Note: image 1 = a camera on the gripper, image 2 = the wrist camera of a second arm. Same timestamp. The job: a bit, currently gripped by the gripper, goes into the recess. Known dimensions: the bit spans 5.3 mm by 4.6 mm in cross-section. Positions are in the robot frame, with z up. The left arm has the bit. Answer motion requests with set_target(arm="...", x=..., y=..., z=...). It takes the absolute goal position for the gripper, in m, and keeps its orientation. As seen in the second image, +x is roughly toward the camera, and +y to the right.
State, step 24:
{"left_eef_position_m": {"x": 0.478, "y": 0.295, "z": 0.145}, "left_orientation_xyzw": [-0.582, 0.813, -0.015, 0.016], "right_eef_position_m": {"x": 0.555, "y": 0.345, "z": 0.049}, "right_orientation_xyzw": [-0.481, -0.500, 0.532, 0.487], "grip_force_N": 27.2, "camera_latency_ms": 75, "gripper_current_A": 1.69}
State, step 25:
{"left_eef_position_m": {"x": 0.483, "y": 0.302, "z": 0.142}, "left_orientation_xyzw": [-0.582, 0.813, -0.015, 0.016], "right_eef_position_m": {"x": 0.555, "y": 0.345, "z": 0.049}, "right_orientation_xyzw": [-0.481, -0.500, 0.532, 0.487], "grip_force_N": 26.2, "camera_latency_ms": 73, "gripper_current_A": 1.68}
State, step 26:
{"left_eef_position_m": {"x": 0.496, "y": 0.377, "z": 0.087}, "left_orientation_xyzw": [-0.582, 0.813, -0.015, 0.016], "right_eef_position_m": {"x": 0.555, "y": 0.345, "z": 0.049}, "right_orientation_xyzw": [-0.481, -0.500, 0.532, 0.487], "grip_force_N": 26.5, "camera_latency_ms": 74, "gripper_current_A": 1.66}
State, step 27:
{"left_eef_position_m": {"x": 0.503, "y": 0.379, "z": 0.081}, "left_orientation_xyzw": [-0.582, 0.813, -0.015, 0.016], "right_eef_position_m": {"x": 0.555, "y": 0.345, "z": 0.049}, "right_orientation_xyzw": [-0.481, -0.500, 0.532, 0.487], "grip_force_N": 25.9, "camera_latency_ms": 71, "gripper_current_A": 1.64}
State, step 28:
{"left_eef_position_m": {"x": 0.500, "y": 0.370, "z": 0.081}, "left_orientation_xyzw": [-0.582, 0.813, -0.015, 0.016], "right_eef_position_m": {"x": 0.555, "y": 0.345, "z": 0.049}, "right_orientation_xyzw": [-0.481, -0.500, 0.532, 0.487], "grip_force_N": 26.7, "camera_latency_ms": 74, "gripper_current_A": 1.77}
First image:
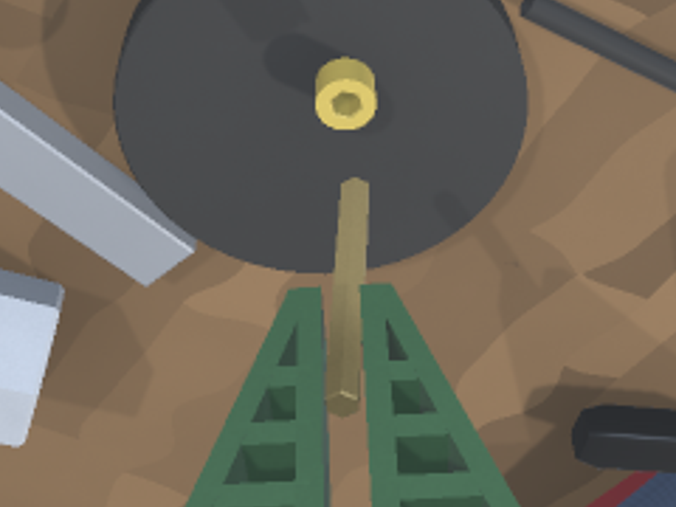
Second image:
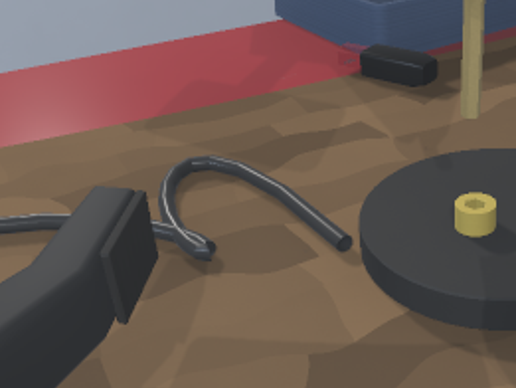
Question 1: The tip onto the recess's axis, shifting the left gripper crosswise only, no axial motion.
set_target(arm="left", x=0.499, y=0.372, z=0.081)
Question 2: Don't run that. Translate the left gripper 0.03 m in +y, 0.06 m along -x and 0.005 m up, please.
set_target(arm="left", x=0.440, y=0.400, z=0.086)
